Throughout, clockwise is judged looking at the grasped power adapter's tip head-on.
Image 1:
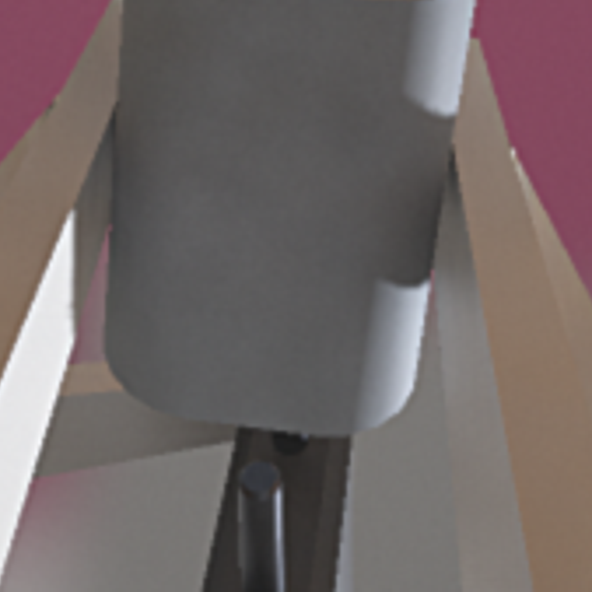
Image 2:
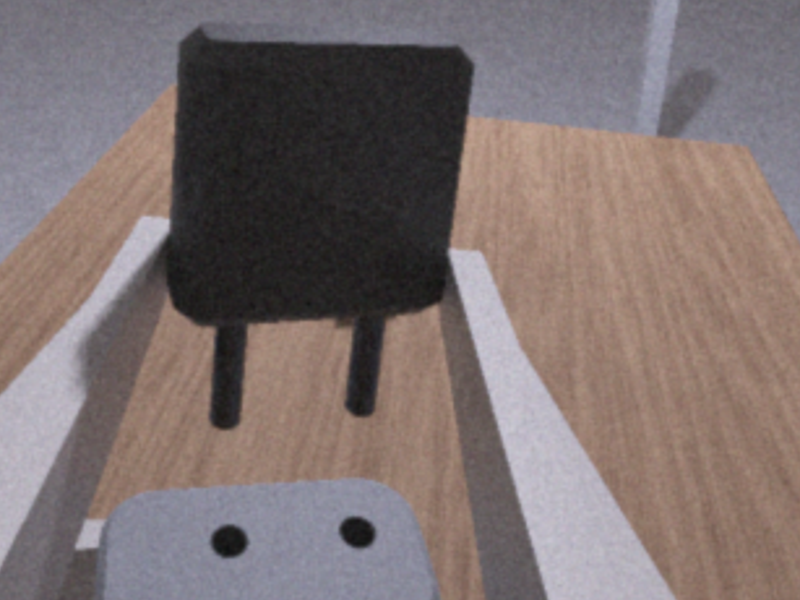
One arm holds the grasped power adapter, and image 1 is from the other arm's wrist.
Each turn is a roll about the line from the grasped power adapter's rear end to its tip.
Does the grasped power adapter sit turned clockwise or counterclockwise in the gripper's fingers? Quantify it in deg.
clockwise, 17.7°
